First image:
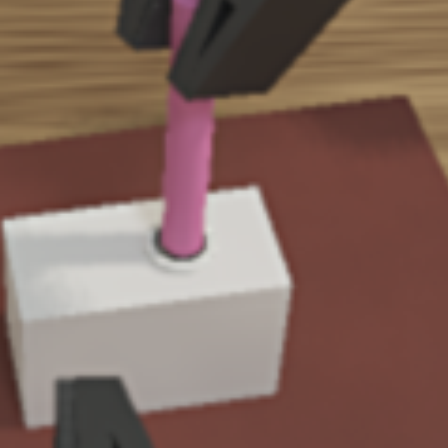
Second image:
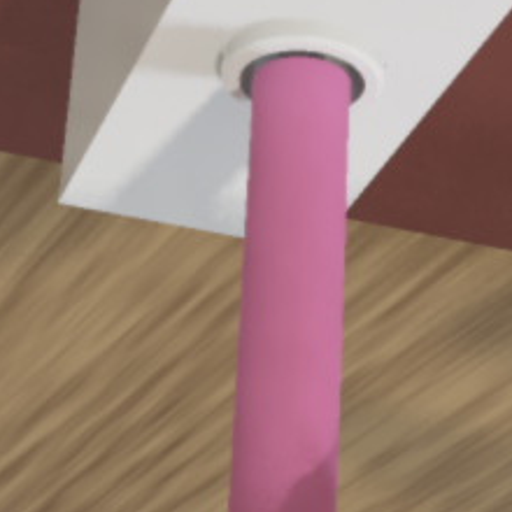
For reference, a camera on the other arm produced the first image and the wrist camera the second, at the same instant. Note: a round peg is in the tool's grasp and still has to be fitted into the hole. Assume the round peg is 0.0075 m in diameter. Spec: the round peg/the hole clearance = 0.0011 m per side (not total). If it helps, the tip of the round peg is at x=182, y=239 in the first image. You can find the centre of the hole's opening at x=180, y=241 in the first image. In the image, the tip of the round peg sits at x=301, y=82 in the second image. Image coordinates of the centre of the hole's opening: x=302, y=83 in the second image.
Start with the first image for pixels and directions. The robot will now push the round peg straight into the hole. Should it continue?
Yes. It's lined up and straight, so guide it straight in.
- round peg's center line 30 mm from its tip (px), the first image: x=189, y=119
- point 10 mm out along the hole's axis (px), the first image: x=182, y=203
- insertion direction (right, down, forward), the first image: [0.04, 0.72, 0.69]
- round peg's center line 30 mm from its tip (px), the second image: x=285, y=447
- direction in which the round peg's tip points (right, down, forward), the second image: [0.00, -0.88, 0.48]
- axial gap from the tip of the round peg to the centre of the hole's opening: 0.2 mm
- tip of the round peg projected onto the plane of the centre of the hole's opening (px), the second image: x=301, y=80
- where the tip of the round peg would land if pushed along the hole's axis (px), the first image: x=182, y=240
